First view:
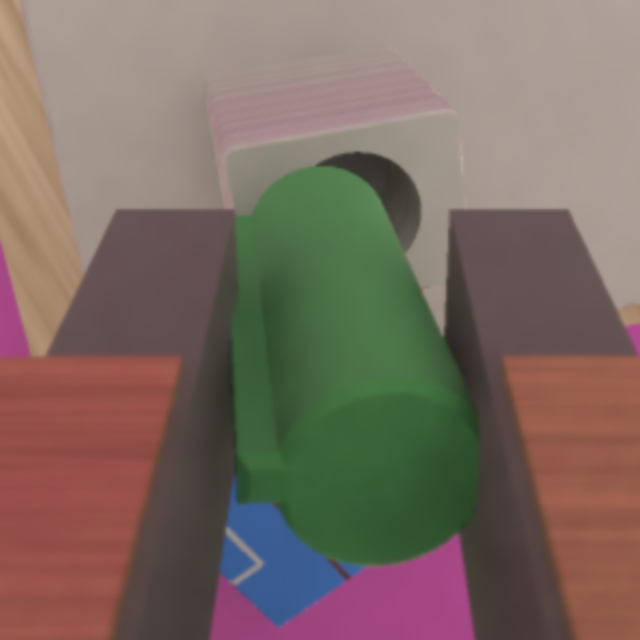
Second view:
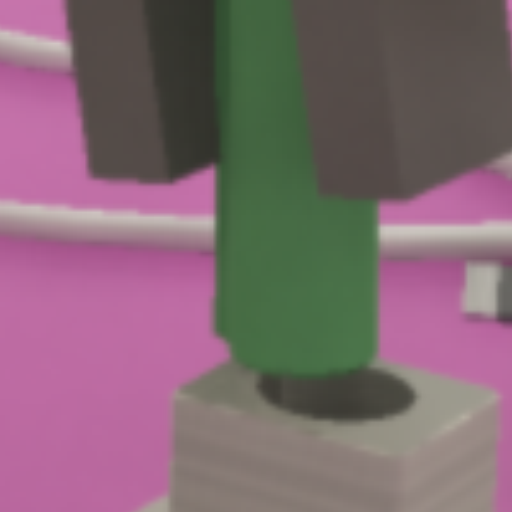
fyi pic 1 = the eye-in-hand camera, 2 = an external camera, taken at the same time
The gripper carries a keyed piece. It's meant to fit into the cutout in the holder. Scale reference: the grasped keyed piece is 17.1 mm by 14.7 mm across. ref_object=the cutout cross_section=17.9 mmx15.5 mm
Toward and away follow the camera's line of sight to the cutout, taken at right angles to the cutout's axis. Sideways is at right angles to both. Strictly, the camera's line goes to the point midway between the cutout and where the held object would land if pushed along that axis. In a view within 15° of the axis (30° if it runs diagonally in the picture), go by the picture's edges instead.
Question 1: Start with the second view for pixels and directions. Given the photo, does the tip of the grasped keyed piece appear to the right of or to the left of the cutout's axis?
left
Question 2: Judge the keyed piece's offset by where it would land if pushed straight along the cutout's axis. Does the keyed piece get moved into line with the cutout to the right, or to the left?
right
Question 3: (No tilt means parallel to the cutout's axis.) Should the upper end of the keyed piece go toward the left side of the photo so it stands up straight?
No
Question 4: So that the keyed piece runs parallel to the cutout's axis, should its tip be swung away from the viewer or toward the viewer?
away
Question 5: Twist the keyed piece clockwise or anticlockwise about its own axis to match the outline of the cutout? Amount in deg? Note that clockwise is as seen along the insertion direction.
10 deg anticlockwise
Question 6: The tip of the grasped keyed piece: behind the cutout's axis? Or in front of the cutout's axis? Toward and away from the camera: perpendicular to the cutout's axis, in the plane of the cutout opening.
behind
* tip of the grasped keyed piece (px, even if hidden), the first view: (317, 229)
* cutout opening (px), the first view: (352, 218)
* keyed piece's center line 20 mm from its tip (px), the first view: (340, 313)
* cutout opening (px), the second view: (336, 391)
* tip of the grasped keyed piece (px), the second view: (302, 358)
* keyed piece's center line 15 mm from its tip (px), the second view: (303, 212)
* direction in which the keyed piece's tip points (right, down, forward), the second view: [0.02, 0.99, 0.16]
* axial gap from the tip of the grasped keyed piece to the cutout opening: 2.2 mm
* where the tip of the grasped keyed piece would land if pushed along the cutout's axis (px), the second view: (301, 379)
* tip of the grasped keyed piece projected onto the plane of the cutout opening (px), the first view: (314, 220)
